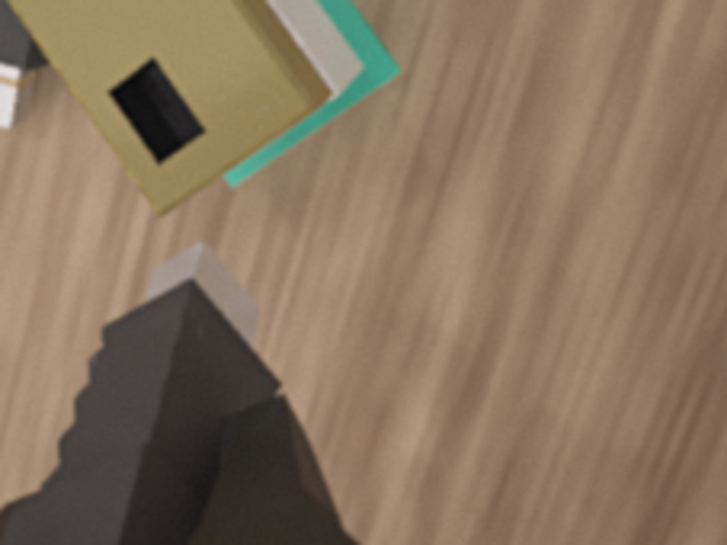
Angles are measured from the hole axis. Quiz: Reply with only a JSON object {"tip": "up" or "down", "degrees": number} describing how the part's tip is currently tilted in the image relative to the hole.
{"tip": "up", "degrees": 15}

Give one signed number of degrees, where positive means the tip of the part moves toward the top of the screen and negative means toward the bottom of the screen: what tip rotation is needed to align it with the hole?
-15

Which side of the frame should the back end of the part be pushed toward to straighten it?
Left

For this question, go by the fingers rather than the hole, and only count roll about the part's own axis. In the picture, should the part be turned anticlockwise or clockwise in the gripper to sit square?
clockwise

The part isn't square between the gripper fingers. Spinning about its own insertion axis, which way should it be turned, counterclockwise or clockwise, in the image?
clockwise

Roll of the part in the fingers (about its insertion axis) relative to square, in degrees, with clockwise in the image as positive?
-11°

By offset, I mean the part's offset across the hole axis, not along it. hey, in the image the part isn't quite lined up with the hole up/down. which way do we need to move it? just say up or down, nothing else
up

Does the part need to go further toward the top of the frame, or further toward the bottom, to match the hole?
Further toward the top

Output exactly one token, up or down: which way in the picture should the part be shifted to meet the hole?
up

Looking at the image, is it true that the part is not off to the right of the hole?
No

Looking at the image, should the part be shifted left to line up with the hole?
Yes

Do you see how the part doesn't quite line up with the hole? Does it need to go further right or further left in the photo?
It needs to go further left.
